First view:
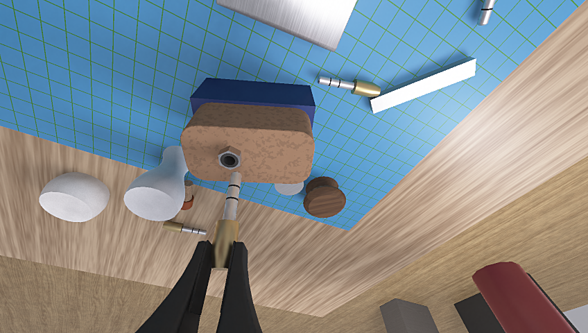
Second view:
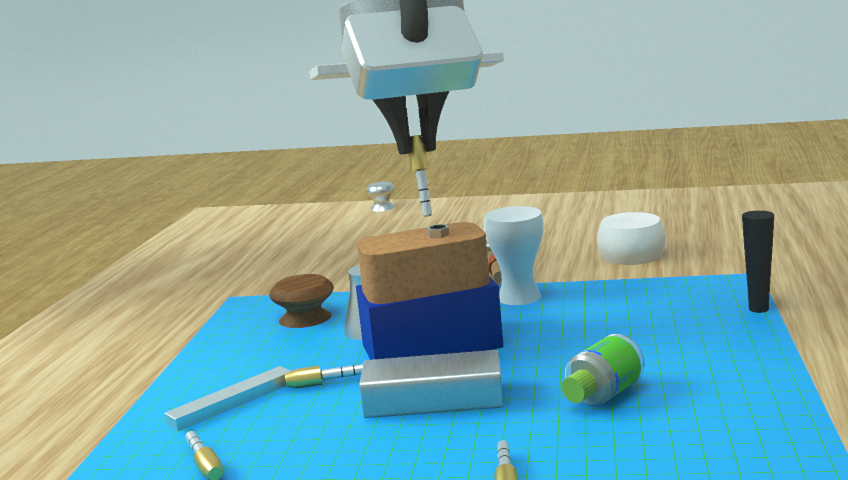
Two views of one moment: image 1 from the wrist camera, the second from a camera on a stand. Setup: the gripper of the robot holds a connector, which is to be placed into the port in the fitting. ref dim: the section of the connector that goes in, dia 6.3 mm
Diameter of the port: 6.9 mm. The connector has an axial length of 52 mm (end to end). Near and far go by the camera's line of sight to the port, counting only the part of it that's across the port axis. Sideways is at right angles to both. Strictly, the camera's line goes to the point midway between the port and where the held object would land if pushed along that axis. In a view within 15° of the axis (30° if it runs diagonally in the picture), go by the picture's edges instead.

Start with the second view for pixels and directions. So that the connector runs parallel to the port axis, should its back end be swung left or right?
Right

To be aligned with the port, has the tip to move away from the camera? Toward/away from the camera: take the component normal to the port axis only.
No

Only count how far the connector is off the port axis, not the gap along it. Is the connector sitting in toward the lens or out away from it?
out

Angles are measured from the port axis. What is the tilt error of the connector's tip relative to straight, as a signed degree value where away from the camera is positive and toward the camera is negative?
-18°
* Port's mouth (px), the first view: (229, 160)
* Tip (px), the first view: (236, 173)
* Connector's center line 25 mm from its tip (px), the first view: (229, 214)
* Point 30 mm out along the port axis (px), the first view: (218, 197)
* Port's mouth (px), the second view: (437, 227)
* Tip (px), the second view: (427, 216)
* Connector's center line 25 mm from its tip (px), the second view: (421, 177)
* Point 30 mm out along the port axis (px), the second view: (433, 181)
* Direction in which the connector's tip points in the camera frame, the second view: [0.16, 0.99, -0.02]
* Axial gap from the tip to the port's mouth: 6.8 mm
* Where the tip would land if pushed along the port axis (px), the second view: (428, 226)
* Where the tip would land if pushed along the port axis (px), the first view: (238, 166)

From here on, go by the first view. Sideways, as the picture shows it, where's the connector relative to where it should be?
Too far right

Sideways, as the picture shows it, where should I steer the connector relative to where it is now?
Further left
